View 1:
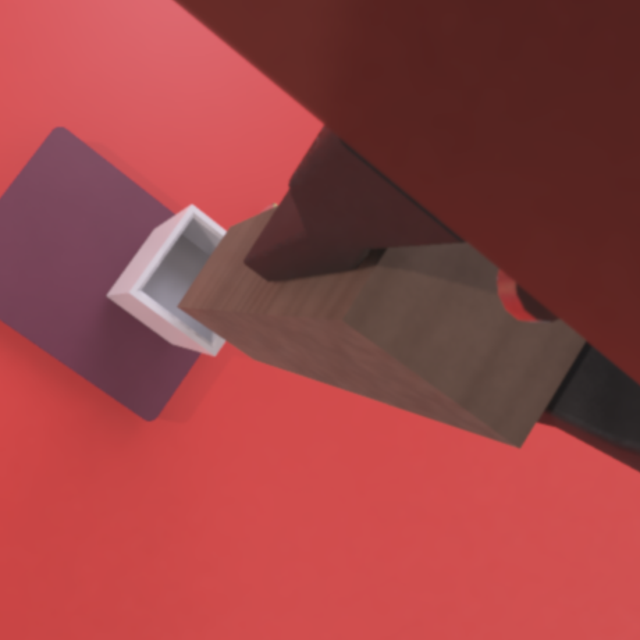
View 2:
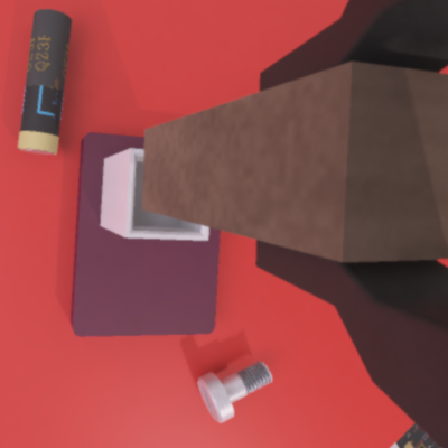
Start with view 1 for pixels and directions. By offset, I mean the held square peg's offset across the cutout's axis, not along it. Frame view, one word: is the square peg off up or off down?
down
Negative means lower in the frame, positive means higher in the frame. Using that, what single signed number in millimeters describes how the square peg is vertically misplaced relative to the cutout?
-4.9 mm
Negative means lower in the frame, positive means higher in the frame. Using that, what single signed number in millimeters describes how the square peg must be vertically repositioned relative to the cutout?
+4.9 mm
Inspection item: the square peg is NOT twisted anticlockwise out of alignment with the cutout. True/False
False
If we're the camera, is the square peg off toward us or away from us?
away from us
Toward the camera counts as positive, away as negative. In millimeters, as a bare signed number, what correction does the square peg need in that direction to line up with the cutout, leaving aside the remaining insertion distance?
6.9
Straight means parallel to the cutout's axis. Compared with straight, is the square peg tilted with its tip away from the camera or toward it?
It's tilted with its tip away from the camera.
